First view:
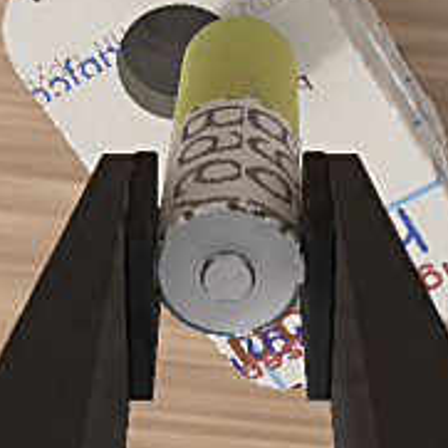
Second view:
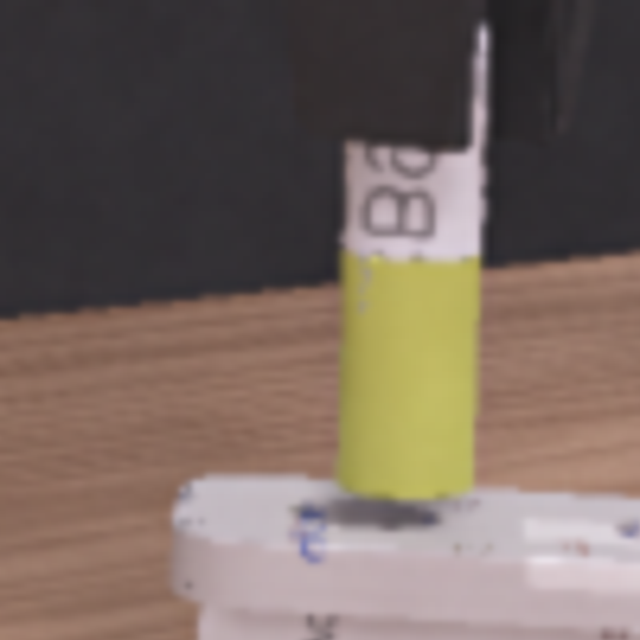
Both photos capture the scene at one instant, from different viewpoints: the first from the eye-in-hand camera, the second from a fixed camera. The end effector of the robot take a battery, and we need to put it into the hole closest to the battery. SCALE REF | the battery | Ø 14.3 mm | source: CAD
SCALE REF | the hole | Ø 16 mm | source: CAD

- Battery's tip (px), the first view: [239, 68]
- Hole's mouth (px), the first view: [180, 63]
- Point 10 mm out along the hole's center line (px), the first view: [177, 96]
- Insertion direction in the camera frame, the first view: [0.00, -0.39, 0.92]
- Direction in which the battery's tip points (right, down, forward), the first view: [0.03, -0.37, 0.93]
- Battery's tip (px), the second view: [404, 489]
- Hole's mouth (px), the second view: [366, 514]
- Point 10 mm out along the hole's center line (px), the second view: [373, 420]
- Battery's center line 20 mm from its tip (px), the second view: [410, 302]
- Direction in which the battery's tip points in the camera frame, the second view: [-0.05, 0.99, 0.15]
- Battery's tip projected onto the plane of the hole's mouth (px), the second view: [403, 506]
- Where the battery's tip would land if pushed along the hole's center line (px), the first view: [239, 62]
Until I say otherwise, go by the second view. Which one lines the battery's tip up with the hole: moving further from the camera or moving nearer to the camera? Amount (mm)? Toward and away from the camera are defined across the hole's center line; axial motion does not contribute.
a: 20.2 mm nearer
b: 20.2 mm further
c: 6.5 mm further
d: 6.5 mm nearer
d
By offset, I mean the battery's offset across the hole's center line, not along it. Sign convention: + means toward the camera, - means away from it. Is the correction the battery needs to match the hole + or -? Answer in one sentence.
The correction is +.
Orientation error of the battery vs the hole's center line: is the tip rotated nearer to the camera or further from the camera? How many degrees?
Further, 1°
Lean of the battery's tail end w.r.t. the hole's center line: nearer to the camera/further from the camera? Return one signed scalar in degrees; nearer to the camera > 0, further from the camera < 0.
1
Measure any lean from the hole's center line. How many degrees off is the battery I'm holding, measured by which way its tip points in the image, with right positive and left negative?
2°
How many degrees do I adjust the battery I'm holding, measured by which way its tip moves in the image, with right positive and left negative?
-2°
